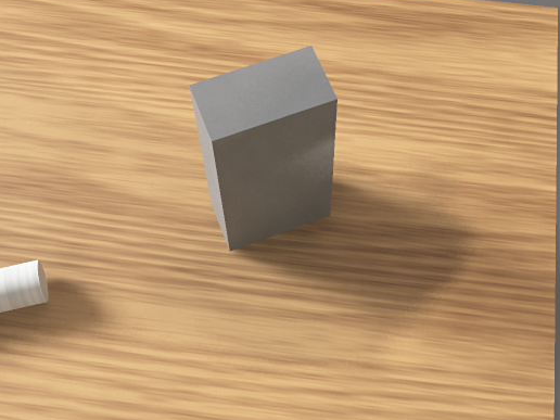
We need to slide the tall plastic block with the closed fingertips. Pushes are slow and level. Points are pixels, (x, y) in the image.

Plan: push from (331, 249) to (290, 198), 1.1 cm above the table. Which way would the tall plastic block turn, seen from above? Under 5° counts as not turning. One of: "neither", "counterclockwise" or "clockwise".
counterclockwise
